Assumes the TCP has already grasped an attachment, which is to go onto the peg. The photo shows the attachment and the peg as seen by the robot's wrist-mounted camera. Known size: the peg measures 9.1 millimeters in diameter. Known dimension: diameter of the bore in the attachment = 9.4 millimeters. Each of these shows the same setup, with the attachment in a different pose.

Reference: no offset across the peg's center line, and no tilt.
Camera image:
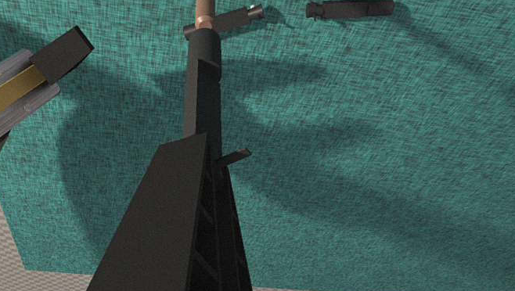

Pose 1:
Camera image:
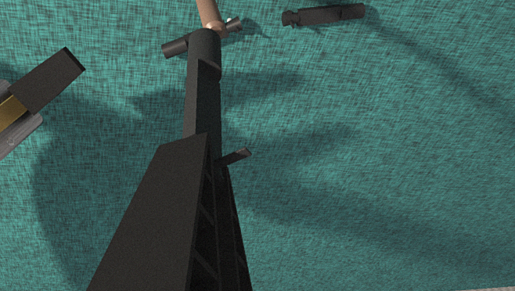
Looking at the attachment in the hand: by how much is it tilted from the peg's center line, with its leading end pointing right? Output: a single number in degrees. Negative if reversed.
9
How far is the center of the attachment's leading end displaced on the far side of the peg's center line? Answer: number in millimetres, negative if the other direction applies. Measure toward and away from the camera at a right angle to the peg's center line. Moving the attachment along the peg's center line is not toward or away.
1.0
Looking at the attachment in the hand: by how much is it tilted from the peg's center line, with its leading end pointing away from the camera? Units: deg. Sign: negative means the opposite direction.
-1
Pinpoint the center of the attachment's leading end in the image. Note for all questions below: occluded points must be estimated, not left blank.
(204, 41)
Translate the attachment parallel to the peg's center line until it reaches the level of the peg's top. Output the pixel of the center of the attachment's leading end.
(203, 38)

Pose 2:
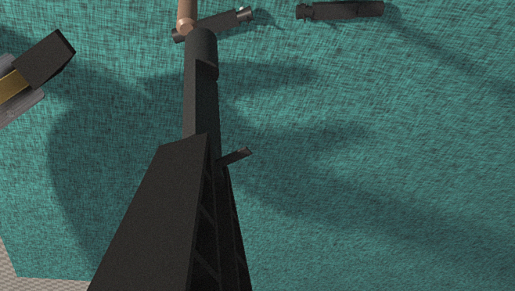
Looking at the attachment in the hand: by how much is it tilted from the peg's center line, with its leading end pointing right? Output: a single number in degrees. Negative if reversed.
-1
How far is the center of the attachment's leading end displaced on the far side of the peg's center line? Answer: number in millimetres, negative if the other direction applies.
1.8
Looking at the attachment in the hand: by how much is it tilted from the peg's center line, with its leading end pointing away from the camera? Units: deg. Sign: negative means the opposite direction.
0
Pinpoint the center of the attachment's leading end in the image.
(200, 41)
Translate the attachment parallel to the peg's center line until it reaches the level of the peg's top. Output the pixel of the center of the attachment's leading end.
(201, 33)

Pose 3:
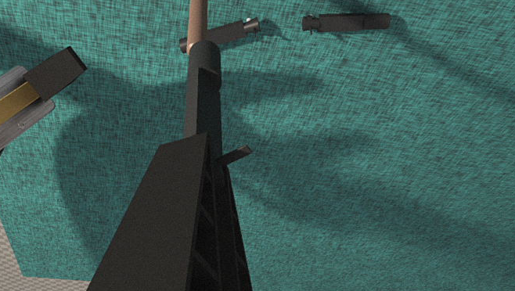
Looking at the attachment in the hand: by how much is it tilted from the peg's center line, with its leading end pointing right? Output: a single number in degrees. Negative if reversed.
0
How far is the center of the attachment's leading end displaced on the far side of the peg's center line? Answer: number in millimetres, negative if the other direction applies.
-1.4
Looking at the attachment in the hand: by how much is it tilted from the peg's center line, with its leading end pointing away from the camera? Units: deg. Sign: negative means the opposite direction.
5
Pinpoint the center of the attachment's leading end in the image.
(204, 54)
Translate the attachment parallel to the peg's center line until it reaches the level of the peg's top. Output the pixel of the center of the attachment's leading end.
(204, 51)

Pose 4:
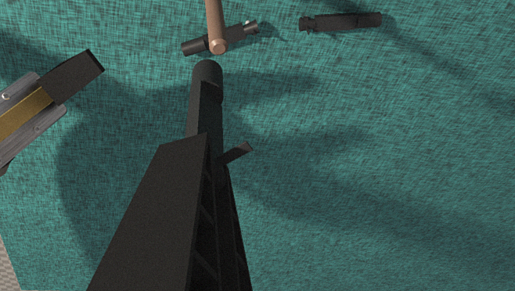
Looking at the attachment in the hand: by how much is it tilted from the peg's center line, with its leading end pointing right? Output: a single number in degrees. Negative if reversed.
3
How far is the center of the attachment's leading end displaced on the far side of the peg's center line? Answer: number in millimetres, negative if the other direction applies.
2.4
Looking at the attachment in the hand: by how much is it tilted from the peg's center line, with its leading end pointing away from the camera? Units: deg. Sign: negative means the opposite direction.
12
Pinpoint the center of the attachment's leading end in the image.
(207, 73)
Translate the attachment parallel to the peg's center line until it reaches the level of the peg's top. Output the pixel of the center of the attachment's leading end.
(206, 54)

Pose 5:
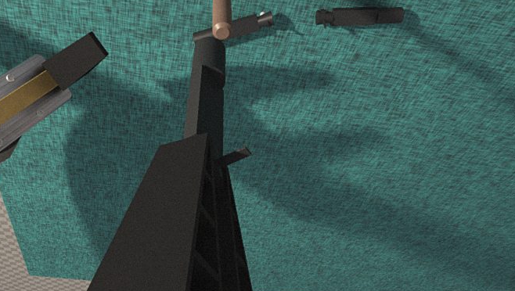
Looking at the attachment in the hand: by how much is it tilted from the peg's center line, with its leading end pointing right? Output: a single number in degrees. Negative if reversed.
1
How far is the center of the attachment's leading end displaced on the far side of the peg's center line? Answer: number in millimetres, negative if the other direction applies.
2.1
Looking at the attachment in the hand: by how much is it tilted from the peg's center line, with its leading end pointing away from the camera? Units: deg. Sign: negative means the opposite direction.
3
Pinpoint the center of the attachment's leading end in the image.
(209, 50)
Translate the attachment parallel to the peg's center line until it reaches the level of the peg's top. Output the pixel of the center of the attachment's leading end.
(210, 37)

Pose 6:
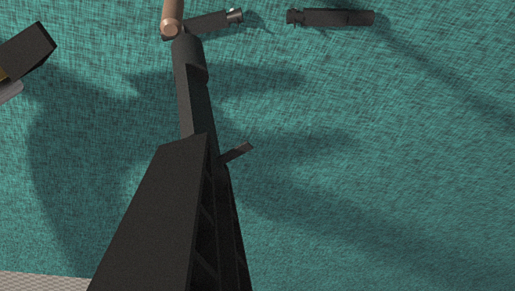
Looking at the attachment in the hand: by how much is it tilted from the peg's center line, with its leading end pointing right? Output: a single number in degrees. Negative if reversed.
-7
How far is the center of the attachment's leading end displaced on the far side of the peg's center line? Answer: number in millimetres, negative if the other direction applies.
6.9
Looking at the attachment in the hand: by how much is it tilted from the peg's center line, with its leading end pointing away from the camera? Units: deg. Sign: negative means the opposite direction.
3
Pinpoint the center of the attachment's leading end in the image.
(186, 47)
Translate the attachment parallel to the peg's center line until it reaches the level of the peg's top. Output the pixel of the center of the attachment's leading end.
(187, 46)
